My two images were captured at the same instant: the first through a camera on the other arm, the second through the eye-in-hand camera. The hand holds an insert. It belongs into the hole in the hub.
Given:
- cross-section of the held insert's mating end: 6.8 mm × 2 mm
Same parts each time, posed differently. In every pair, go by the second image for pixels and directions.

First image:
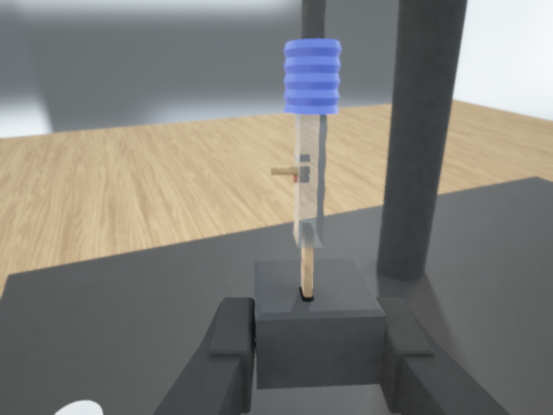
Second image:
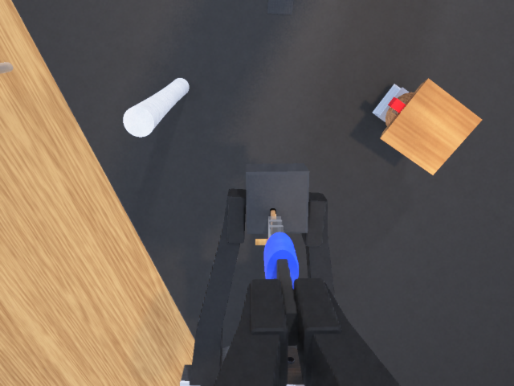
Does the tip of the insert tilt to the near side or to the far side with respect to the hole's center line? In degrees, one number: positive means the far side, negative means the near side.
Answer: 0
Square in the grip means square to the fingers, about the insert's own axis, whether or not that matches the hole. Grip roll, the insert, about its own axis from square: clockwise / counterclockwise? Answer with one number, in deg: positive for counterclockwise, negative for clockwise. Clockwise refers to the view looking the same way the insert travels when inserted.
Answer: 0
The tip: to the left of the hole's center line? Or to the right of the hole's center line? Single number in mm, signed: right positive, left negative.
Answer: 0
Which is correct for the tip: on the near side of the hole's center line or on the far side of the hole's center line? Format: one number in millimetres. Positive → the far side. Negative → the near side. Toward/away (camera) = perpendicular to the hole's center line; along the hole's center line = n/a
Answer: 0
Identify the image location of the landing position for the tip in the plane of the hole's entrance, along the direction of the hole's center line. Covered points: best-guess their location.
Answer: (272, 216)
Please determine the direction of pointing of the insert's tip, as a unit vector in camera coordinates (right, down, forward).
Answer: [-0.01, -0.27, 0.96]

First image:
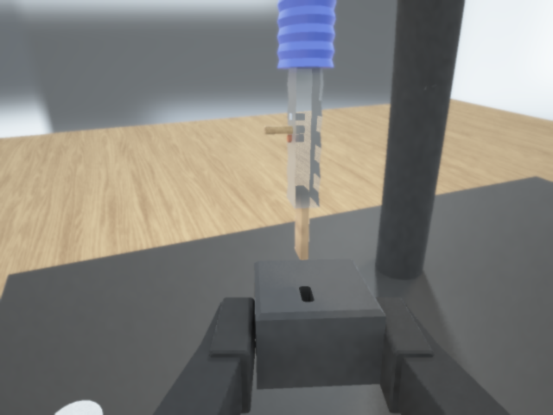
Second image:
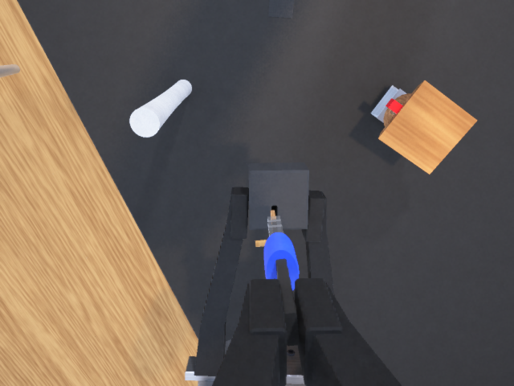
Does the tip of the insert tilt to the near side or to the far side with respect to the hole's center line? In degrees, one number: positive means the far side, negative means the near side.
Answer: 0
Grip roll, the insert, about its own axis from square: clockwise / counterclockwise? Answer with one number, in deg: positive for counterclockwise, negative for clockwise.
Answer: +5
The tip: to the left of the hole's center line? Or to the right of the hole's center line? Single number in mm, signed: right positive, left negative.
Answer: -1
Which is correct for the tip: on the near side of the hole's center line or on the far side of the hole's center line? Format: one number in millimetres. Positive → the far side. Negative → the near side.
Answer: -2
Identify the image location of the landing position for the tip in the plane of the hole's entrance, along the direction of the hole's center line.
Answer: (271, 210)
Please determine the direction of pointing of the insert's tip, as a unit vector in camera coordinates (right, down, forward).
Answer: [-0.01, -0.27, 0.96]
